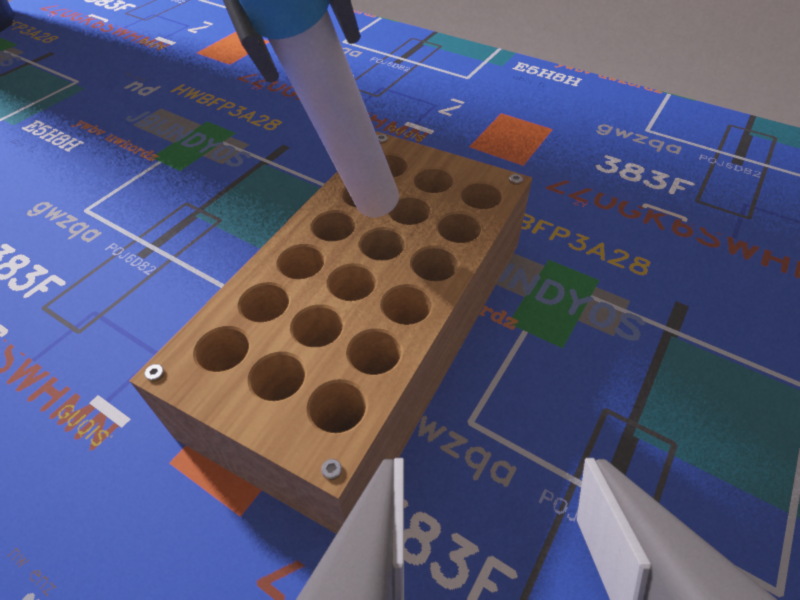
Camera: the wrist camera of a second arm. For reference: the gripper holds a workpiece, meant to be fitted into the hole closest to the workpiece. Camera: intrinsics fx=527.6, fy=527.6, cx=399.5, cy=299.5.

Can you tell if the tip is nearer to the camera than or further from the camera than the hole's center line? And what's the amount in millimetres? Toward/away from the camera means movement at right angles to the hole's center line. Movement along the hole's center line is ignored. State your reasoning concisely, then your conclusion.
Tip at (378, 200), hole at (382, 243)
Gap along the axis ≈ 20.1 mm
Pushed straight in, it lands at (380, 242)
Its miss has a component of 1.0 px further from the camera
Scale that way ≈ 1.87 px/mm
Offset = 1.0 / 1.87 = 0.5 mm
Answer: Further, 0.5 mm

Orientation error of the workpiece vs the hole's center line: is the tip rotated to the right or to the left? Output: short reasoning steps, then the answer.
Tip at (378, 200)
50 mm back along its center line: (327, 88)
If it were straight, that would be at (370, 55)
The difference has a component of 43.8 px to the left
At about 3.76 px/mm, that's 43.8 / 3.76 = 11.6 mm
Its top leans asin(11.6 / 50) = 13° that way, so its tip points to the right
Answer: Right

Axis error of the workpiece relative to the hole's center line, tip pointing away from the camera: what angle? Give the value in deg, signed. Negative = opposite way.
14

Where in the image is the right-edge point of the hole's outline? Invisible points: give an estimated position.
(404, 242)

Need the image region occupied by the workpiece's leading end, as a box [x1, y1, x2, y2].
[359, 184, 397, 217]

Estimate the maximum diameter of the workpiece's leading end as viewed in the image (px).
40 px

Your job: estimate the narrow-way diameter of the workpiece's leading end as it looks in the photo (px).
31 px

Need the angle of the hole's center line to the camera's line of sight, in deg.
46°

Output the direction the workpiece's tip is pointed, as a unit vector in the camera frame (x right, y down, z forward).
[0.23, 0.42, 0.88]

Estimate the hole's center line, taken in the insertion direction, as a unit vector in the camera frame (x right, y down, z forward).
[0.01, 0.64, 0.77]
